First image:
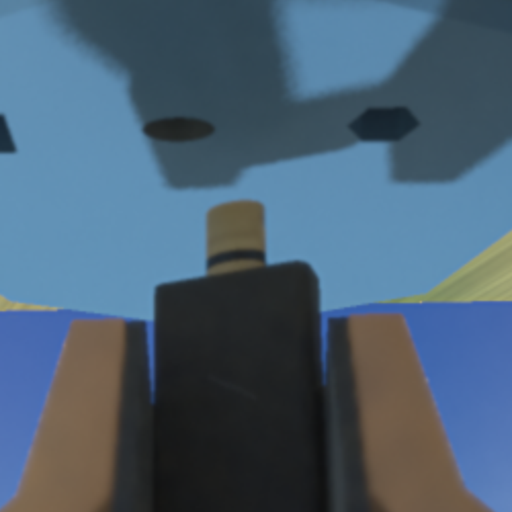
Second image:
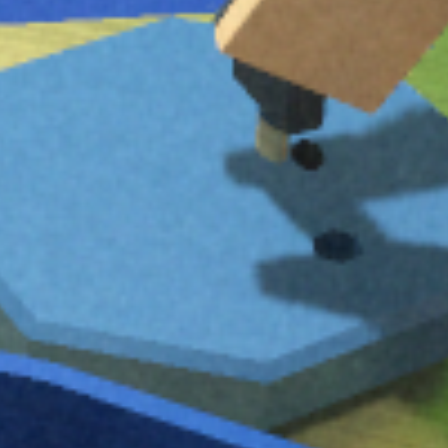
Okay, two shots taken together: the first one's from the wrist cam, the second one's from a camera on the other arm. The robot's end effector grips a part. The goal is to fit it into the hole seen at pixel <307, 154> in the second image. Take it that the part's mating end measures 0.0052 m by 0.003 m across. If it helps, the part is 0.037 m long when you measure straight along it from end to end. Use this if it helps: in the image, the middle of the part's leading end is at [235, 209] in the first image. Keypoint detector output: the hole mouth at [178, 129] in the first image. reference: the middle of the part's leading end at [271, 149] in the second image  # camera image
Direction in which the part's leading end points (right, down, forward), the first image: [-0.01, -0.95, 0.33]
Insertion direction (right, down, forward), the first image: [-0.01, -0.96, 0.29]
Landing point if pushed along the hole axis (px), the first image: [234, 162]

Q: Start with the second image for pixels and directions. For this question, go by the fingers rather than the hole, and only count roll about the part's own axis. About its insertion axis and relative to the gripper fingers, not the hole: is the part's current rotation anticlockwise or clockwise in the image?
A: anticlockwise

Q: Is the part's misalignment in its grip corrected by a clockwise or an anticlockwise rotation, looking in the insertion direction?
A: Clockwise
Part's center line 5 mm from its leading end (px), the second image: [275, 113]
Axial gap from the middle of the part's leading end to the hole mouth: 4.5 mm
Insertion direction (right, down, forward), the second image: [-0.03, 0.77, 0.64]

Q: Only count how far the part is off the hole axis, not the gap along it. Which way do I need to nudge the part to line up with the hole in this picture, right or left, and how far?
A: Right, 4.1 mm

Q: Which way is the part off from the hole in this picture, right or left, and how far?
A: Left, 4.1 mm
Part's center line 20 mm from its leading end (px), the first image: [238, 436]

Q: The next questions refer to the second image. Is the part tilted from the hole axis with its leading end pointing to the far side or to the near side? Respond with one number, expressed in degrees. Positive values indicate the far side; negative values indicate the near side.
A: 0
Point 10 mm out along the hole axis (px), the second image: [313, 82]
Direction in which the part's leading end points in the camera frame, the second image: [-0.07, 0.77, 0.63]
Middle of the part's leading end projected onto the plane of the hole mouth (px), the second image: [268, 181]

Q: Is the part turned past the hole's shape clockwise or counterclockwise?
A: counterclockwise

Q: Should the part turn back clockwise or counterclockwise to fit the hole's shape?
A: clockwise

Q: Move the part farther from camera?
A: Yes

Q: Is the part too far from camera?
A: No
